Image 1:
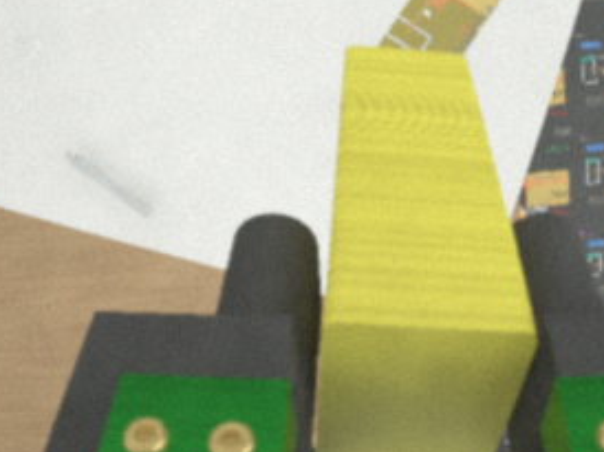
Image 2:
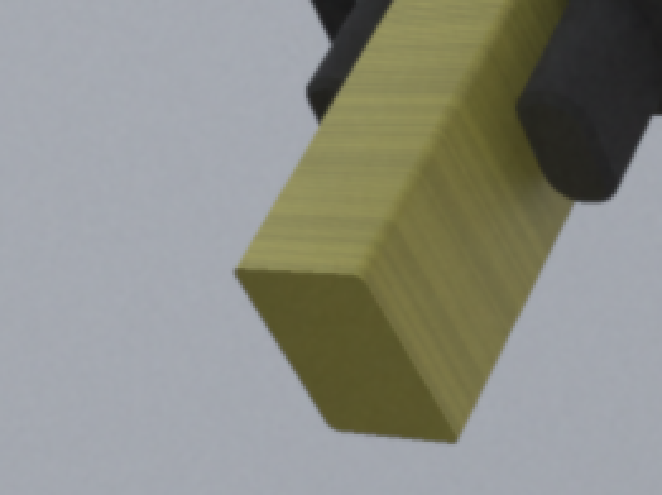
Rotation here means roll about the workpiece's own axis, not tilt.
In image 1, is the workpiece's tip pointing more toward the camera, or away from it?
Away

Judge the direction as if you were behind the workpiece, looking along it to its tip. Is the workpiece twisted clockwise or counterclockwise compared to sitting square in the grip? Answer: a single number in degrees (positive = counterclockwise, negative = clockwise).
-5

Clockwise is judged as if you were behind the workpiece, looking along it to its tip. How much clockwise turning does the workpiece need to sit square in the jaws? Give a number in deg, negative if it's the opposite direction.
-5
